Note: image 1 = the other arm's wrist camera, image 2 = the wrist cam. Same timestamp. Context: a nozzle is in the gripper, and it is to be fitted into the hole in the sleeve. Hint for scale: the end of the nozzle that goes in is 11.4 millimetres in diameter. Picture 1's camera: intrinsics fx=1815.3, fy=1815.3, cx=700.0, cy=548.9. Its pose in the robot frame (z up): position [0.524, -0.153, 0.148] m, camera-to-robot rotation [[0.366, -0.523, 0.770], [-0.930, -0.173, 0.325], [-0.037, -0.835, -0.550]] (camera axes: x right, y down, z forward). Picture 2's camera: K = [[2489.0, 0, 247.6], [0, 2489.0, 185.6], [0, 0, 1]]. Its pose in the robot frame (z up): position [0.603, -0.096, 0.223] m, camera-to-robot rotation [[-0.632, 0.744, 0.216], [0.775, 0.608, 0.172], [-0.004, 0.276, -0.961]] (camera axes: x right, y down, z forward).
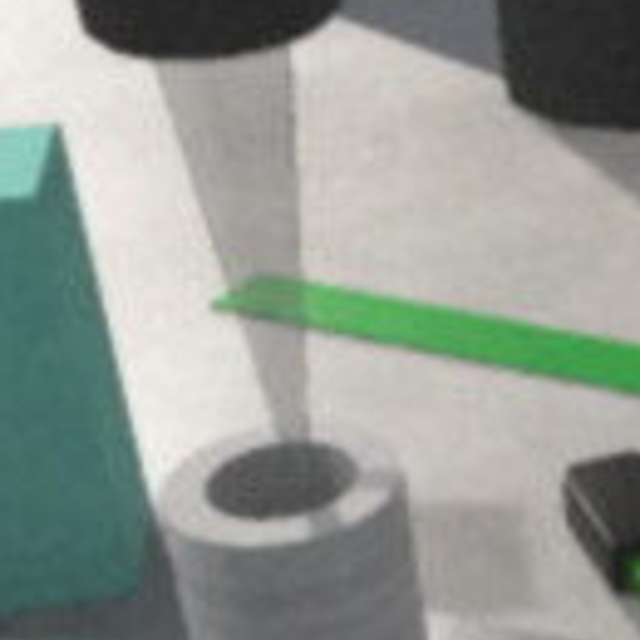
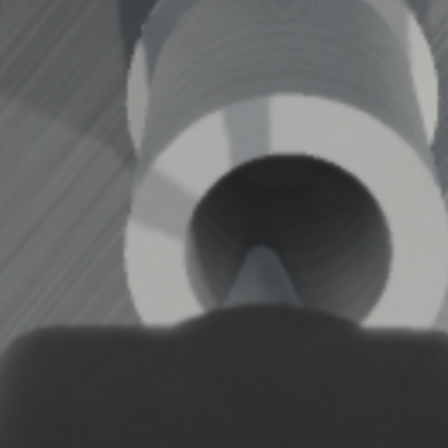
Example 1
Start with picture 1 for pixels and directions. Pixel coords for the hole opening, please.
[281, 479]

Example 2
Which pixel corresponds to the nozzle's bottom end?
[298, 462]

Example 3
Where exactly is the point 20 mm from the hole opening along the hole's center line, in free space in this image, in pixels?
[243, 279]

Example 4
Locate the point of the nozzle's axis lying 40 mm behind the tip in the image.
[217, 31]

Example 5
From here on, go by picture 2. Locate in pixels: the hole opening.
[288, 253]

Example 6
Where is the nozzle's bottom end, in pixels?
[261, 263]

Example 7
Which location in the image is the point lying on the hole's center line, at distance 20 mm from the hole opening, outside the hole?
[292, 354]

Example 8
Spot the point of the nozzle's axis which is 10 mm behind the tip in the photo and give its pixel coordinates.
[262, 307]

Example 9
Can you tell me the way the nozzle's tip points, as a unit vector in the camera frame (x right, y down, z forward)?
[0.00, -0.25, 0.97]

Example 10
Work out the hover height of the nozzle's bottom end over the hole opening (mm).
1.3 mm

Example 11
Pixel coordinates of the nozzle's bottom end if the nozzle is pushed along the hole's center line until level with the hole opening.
[261, 256]

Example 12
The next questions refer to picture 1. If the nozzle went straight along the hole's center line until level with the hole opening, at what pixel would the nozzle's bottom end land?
[301, 474]

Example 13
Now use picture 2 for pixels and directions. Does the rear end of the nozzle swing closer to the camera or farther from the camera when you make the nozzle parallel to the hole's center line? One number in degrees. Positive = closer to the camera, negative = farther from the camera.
-2

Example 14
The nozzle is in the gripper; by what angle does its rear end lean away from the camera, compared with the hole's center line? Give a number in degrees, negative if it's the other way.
-2

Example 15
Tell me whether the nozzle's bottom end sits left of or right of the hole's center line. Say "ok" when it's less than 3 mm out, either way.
ok

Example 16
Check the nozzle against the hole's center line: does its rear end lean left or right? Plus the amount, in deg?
0°

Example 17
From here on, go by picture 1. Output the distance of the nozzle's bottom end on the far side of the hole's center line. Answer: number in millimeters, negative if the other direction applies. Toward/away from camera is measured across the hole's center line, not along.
0.3
